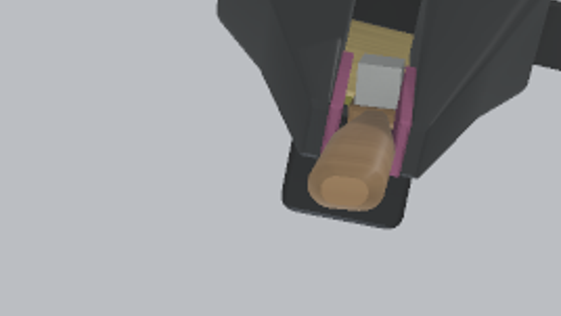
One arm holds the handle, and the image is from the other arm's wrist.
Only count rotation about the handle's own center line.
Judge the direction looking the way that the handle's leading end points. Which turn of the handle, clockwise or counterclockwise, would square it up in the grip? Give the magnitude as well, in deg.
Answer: counterclockwise, 7°
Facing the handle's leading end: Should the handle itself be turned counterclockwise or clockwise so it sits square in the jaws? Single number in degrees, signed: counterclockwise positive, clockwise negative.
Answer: -7
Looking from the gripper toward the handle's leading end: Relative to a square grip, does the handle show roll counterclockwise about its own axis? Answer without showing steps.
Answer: no
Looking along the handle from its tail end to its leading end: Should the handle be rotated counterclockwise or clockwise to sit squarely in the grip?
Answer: counterclockwise
